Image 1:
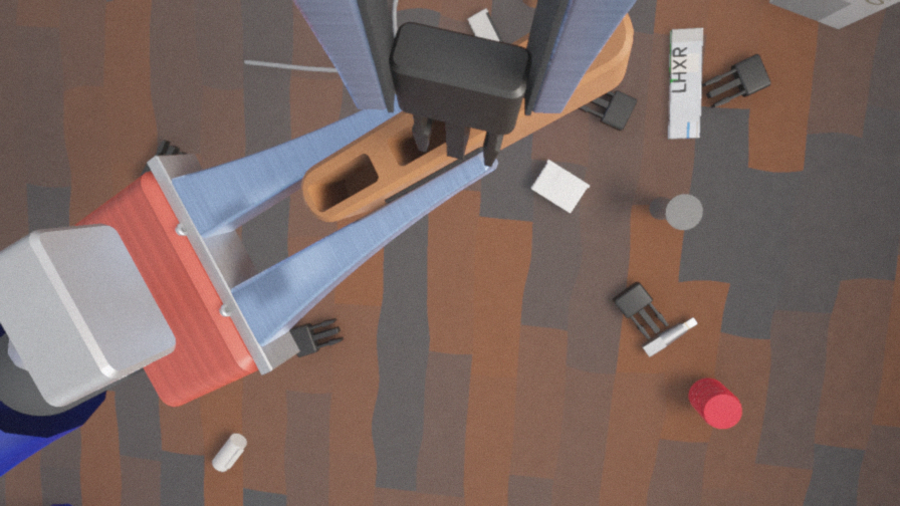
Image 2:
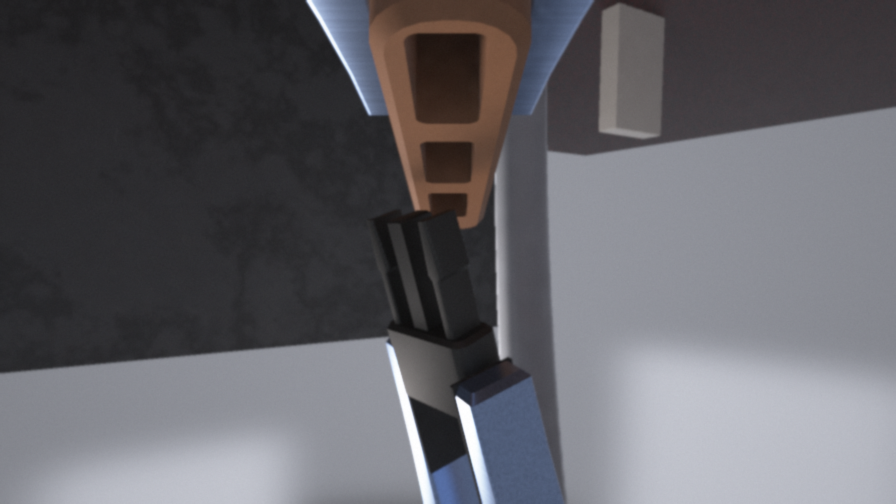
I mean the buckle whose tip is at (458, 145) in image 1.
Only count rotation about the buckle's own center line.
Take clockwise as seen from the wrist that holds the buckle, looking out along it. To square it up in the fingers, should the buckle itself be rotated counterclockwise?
yes
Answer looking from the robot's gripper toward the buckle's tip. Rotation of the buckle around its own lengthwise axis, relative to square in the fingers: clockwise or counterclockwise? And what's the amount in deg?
13 deg clockwise
